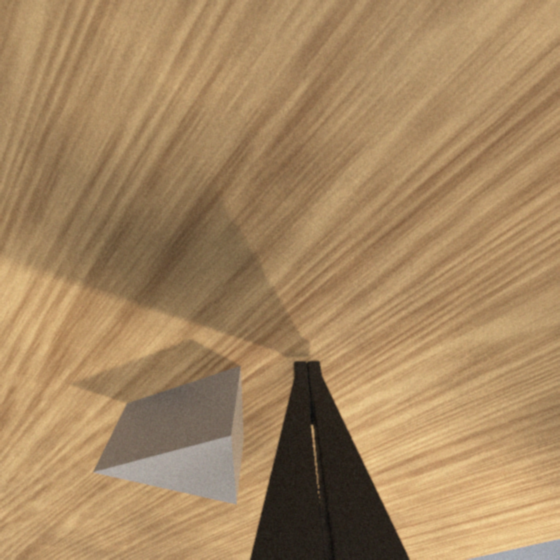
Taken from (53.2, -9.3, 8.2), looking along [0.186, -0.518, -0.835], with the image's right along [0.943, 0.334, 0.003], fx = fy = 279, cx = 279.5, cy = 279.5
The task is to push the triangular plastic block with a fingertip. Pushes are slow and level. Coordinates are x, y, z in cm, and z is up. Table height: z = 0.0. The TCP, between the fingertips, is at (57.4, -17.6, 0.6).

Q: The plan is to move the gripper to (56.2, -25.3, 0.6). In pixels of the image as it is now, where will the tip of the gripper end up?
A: (232, 451)

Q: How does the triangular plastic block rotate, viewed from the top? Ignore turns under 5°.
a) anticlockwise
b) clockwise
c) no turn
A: b

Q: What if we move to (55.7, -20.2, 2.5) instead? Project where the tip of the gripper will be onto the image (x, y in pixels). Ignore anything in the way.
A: (244, 438)

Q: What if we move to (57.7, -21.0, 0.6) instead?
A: (286, 414)

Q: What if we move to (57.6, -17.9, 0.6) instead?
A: (307, 372)
